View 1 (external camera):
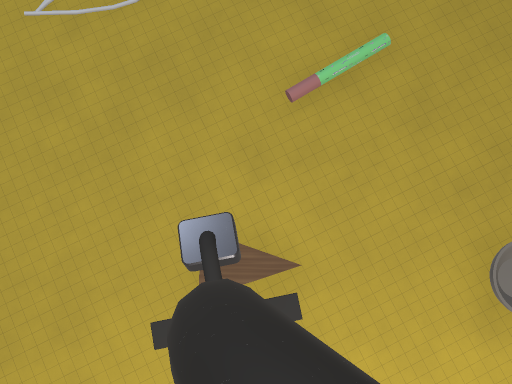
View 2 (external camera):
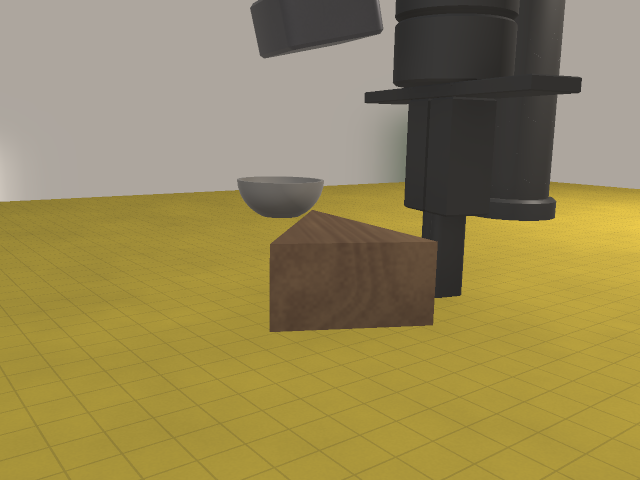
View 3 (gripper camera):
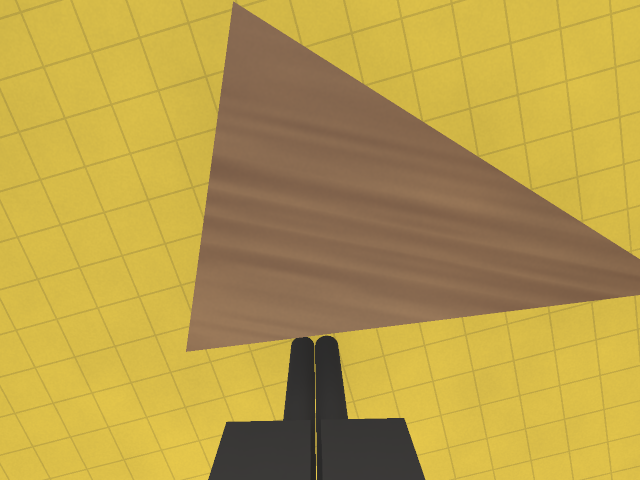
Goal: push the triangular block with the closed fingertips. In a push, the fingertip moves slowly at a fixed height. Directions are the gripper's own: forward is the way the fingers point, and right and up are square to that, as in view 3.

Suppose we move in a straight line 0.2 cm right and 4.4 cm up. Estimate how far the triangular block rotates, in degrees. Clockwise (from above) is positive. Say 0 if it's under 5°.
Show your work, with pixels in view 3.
The push goes from (314, 361) to (318, 229).
In view 3, it goes mostly up.
The center of mass is at (364, 213). Projected to the push's height, it's at (358, 206).
The push's line passes left of the center of mass.
Pushing up, left of the center of mass, turns it clockwise.
Answer: 13
